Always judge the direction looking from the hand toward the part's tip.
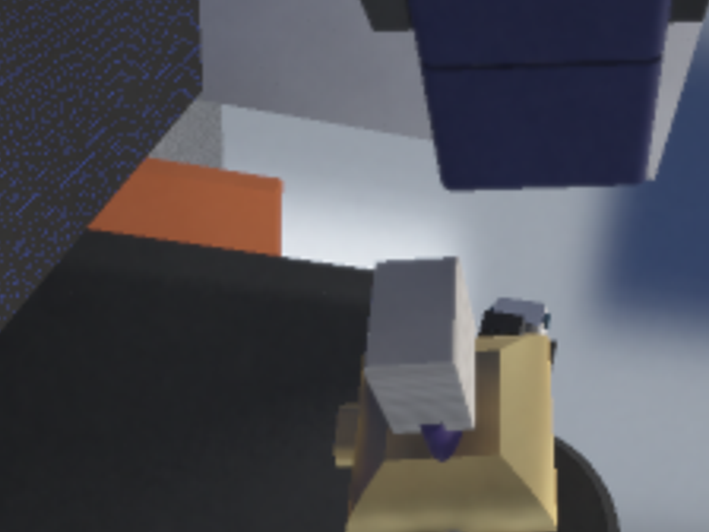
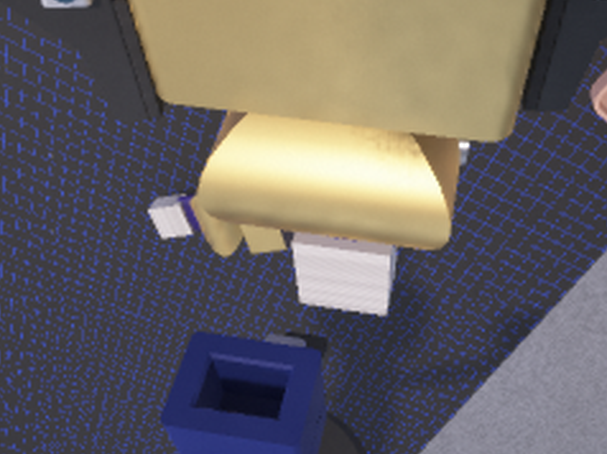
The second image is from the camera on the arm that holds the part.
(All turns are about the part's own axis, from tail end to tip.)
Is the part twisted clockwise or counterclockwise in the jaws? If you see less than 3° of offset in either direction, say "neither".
Clockwise
